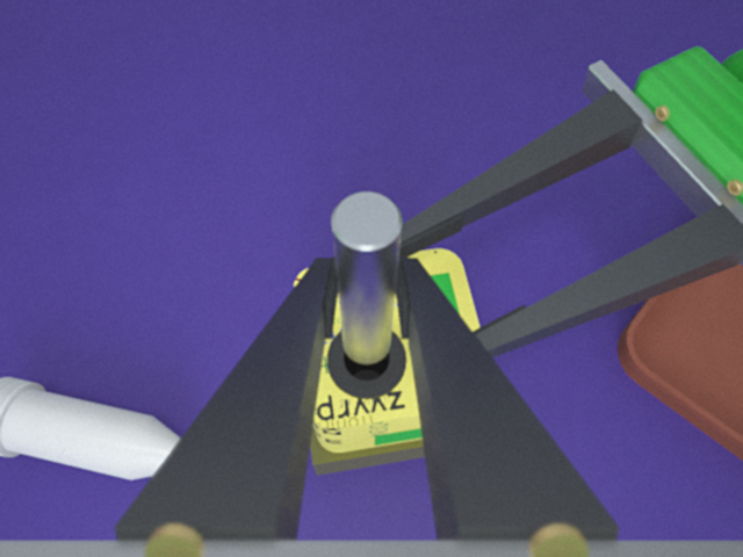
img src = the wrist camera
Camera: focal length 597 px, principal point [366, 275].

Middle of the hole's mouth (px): [366, 358]
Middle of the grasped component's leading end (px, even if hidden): [366, 342]
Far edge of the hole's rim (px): [366, 336]
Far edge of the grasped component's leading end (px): [366, 322]
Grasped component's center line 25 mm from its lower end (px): [366, 308]
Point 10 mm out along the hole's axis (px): [366, 347]
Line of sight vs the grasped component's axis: 22 degrees
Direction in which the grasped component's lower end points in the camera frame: [0.00, 0.47, 0.88]
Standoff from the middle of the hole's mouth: 11.7 mm
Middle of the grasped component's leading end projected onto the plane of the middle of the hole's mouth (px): [366, 355]

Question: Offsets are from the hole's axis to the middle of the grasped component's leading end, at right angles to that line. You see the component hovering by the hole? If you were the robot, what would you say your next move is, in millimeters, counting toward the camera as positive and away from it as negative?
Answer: +1.1 mm

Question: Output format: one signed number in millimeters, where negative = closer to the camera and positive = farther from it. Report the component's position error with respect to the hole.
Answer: 1.1

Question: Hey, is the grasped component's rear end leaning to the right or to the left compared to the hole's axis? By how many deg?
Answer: 0 degrees

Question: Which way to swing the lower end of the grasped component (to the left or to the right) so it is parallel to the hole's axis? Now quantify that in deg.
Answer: 0 degrees

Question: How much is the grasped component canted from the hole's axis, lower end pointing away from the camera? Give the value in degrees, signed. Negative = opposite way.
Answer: 0

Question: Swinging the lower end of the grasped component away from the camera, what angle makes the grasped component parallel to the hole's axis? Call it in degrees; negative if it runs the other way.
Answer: 0
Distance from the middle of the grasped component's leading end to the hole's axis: 1.1 mm
